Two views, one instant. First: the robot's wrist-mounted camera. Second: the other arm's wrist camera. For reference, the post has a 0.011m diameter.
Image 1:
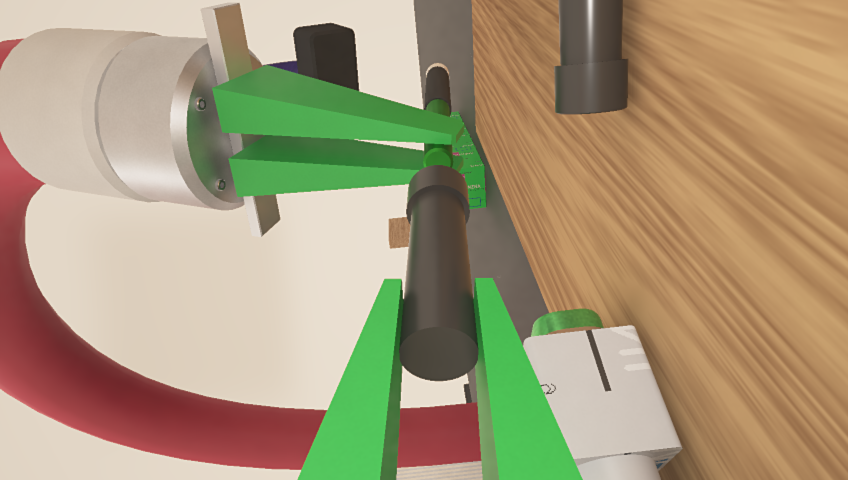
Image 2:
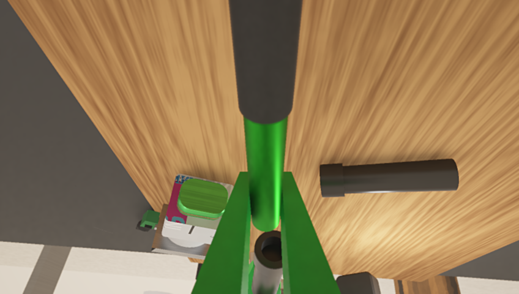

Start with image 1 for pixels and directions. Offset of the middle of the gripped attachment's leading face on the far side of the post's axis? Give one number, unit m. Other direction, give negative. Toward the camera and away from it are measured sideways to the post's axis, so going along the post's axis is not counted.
-0.0039

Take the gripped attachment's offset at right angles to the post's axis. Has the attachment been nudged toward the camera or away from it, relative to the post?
Toward it

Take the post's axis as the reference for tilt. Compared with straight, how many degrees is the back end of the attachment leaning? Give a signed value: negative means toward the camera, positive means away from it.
+4.0°

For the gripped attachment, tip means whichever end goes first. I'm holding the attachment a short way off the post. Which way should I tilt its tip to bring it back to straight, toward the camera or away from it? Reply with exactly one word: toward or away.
away
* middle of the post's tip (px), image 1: x=438, y=163
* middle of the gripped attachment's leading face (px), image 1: x=437, y=191
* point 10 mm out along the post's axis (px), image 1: x=438, y=174
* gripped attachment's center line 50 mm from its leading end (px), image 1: x=438, y=301
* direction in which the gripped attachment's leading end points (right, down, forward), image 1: [0.01, -0.58, 0.81]
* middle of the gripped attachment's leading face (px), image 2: x=274, y=248
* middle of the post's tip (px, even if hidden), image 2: x=265, y=219
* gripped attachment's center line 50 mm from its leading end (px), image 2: x=266, y=279
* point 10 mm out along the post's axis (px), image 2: x=265, y=229
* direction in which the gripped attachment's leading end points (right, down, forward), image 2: [0.06, -0.62, -0.78]
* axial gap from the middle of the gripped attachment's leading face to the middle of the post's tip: 0.0309 m
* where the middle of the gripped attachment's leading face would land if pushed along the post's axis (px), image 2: x=275, y=219
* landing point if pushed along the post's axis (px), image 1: x=437, y=152

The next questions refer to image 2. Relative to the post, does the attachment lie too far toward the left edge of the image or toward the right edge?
It lies too far toward the right edge.

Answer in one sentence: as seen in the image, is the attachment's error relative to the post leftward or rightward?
Its error is rightward.
